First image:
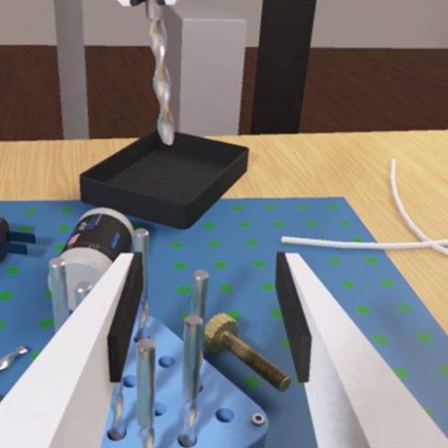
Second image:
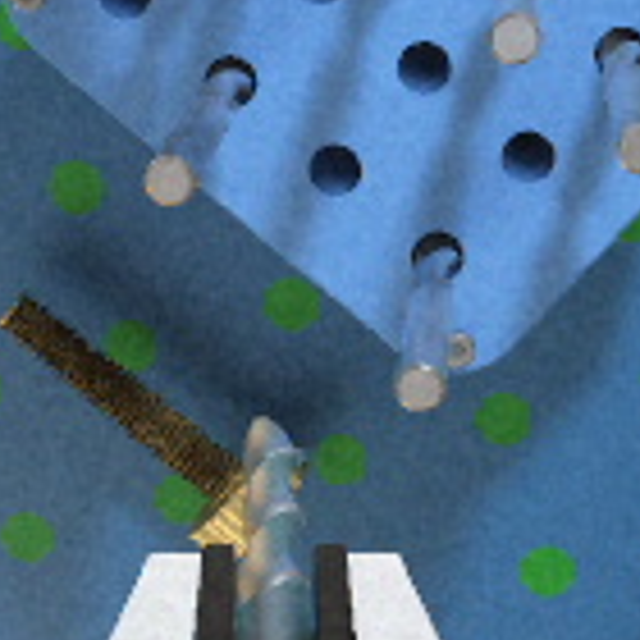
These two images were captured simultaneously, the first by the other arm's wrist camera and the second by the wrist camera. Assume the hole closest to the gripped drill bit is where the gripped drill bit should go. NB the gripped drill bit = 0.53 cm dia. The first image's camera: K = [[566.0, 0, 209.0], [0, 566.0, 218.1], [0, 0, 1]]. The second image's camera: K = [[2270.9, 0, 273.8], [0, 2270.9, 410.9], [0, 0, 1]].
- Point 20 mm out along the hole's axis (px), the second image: [321, 211]
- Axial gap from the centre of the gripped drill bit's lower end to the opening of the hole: 90 mm
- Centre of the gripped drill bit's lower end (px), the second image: [274, 441]

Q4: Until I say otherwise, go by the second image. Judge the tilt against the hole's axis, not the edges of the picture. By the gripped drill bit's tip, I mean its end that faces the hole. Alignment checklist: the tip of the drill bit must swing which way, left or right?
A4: right

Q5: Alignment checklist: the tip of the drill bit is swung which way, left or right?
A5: left
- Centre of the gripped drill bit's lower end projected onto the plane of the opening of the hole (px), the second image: [350, 189]
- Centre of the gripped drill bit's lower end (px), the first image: [167, 141]
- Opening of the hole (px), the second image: [335, 170]
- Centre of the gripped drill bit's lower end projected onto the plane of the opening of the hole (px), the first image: [163, 356]
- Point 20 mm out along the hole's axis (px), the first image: [167, 321]
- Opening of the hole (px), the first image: [166, 361]
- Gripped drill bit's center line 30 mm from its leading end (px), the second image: [274, 579]
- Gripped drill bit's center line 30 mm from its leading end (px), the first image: [158, 44]

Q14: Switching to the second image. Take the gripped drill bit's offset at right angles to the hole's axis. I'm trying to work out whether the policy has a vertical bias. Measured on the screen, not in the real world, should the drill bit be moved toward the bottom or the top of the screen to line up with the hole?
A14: Top

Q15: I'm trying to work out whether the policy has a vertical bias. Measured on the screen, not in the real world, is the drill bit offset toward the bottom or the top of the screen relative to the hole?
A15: Bottom
